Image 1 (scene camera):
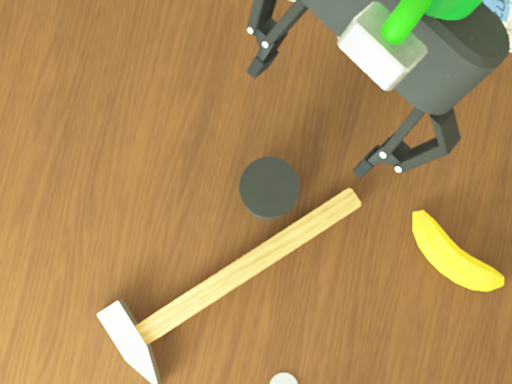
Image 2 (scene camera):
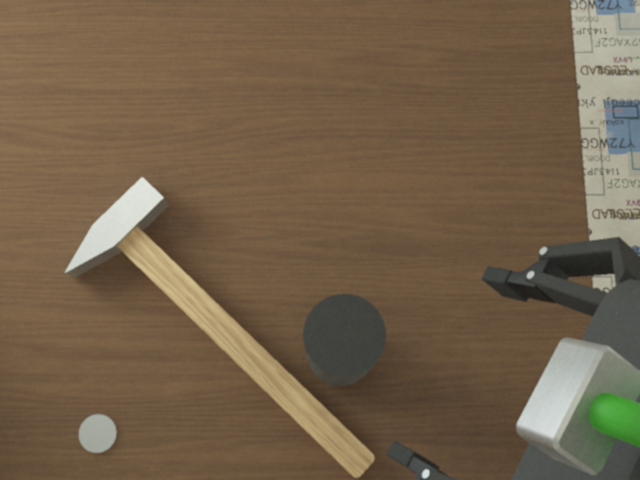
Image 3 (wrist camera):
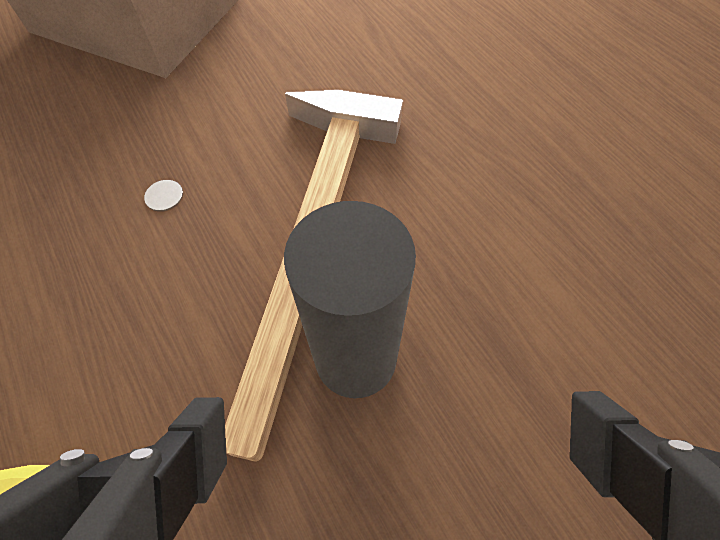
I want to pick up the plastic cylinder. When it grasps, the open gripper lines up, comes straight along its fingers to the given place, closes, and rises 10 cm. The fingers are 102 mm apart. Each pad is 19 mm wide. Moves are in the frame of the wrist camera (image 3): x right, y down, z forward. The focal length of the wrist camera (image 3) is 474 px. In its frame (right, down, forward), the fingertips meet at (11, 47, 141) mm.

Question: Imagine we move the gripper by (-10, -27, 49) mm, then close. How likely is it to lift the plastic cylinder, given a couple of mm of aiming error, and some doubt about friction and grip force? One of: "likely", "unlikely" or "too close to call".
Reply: likely

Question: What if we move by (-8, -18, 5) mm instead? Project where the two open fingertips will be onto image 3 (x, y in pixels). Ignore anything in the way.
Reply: (205, 366) and (538, 361)

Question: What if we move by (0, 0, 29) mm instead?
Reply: (248, 404) and (534, 399)

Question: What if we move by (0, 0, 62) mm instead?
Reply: (266, 382) and (505, 378)

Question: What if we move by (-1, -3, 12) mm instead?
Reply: (233, 411) and (550, 406)

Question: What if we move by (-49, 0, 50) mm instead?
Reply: (139, 388) and (394, 384)

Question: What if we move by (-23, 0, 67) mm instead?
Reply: (216, 379) and (448, 375)
